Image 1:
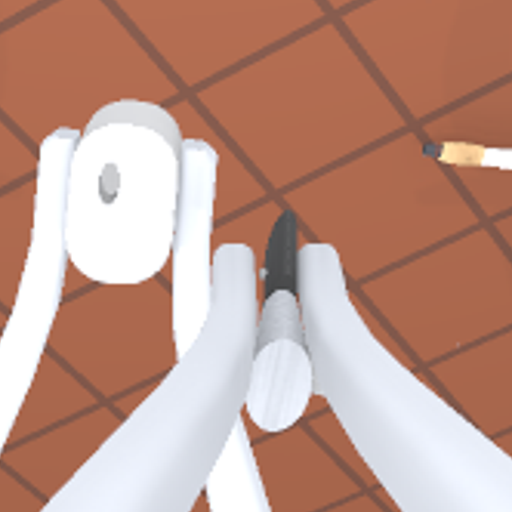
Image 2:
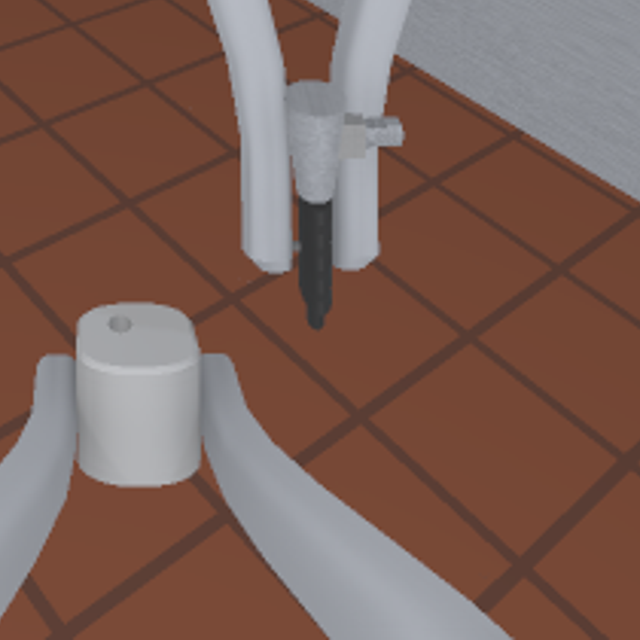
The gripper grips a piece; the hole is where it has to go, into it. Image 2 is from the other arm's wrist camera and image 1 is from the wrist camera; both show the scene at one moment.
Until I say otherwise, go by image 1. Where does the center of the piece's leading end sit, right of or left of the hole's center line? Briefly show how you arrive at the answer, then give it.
Leading end at (281, 232), hole at (109, 183)
Gap along the axis ≈ 2.4 mm
Pushed straight in, it lands at (280, 227)
Its miss has a component of 174.2 px right
Scale that way ≈ 6.05 px/mm
Offset = 174.2 / 6.05 = 28.8 mm
=> right
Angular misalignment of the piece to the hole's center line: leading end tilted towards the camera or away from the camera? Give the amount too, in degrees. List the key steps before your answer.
If it were straight, the piece would be seen about 21° from end-on
It's seen about 33° from end-on
Its back end leans 33 - 21 = 12° away from the camera, so its leading end points towards the camera
=> towards, 12°
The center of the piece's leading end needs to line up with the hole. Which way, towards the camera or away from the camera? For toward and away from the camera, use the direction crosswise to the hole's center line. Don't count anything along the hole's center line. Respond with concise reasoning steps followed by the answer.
Image 1: leading end at (281, 232), hole at (109, 183)
Image 2: leading end at (315, 318), hole at (120, 323)
Let g be the gap along the axis, d the offset away from image 1's camera, and s the offset to the right in image 1
s ≈ 28.8 mm
In image 1 it looks -0.7 mm out along the axis: 0.34 g + 0.92 d - 0.21 s = -0.7
In image 2 it looks 0.9 mm out along the axis: 0.94 g - 0.35 d + 0.01 s = 0.9
Solving: g = 2.5 mm, d = 4.9 mm
=> towards
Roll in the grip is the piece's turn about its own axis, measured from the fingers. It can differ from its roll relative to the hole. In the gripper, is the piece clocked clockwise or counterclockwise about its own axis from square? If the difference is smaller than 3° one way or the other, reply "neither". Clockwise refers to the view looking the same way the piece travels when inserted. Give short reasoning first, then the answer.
Across its leading end, its midline runs from (272, 231) to (289, 234)
Square in the fingers, that would run from (272, 232) to (289, 232)
So it's rolled about 10° clockwise
=> clockwise
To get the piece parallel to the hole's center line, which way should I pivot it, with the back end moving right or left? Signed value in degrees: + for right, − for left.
2
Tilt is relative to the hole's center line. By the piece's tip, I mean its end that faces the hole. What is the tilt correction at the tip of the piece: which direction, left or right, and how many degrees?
Left, 2°
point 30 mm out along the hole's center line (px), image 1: (85, 257)
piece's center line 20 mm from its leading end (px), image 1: (279, 312)
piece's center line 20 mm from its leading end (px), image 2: (314, 193)
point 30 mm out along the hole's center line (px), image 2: (119, 127)
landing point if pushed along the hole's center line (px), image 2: (315, 334)
